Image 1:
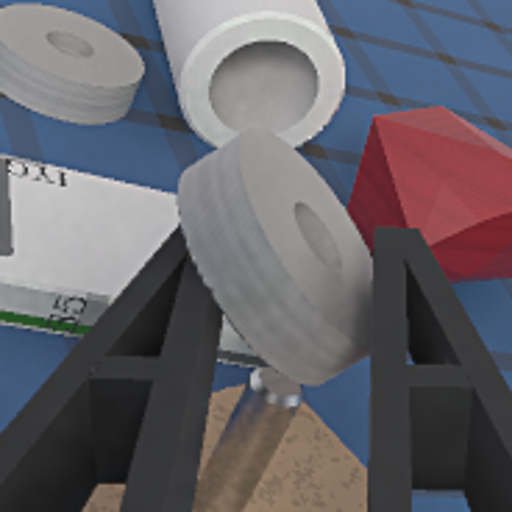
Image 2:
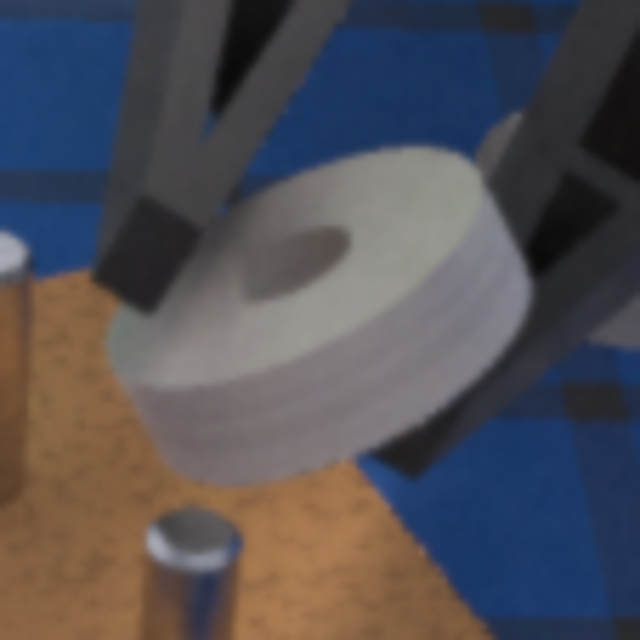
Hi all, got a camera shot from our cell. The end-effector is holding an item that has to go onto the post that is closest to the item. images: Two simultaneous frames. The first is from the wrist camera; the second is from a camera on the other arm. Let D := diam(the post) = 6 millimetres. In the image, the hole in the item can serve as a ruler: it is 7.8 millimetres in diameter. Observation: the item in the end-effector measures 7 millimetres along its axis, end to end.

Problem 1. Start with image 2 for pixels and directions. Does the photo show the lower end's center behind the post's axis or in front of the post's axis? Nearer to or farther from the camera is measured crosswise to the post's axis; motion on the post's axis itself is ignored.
behind

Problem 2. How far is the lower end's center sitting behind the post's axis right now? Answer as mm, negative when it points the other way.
0.9

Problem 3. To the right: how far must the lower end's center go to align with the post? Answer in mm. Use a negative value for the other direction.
-8.1

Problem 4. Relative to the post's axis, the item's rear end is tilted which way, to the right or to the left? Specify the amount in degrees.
left, 30 degrees

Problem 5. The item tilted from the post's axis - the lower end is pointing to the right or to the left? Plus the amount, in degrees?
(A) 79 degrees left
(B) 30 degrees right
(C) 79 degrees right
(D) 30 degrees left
B

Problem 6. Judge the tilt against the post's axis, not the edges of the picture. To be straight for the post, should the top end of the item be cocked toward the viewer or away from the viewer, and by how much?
Toward the viewer, 8°

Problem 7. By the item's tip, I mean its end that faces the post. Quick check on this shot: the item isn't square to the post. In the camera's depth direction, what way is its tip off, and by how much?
Toward the camera, 8°
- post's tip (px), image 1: (279,381)
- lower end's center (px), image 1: (257,274)
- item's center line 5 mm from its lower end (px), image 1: (298,249)
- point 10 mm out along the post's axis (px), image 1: (317,308)
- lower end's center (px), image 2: (343,364)
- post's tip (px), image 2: (195,530)
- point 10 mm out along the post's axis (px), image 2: (205,401)
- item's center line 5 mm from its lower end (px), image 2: (309,296)
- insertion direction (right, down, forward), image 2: [-0.09, 0.80, 0.59]
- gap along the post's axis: 13.1 mm
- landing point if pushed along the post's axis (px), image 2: (326,533)
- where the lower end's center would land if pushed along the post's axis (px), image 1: (208,375)
